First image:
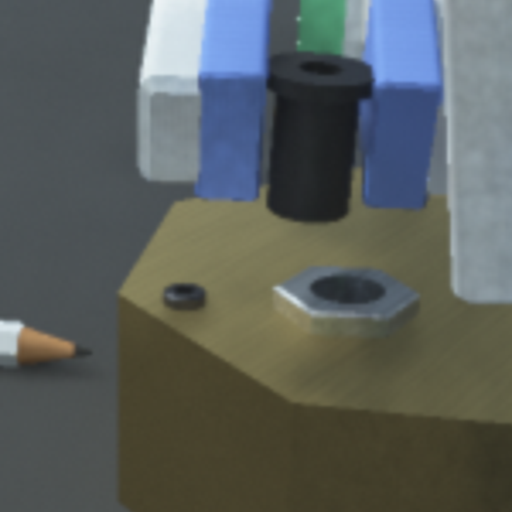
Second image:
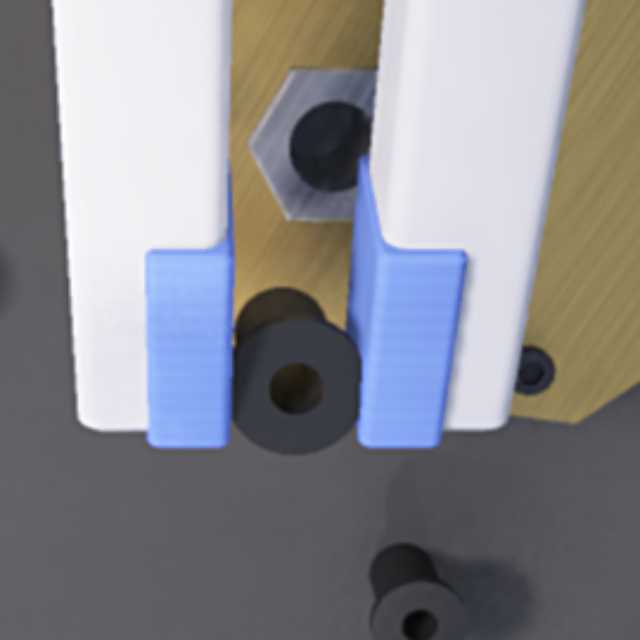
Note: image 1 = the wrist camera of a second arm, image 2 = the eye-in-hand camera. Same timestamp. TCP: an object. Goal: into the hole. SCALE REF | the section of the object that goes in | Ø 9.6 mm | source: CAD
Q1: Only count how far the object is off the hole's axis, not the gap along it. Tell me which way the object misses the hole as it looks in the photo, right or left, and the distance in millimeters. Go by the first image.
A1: Left, 5 millimeters

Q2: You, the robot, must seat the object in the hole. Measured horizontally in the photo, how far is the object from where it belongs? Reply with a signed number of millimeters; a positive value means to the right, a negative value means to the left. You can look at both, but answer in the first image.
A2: -5 mm

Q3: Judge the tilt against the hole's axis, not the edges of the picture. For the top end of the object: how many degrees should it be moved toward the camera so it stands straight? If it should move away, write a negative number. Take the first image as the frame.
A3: -2°

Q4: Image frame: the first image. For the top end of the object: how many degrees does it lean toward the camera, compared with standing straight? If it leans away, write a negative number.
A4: +2°

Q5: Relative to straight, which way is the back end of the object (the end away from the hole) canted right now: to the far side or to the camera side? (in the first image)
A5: Camera side

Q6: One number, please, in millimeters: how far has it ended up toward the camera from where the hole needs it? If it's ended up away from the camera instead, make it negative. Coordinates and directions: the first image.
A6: +17 mm
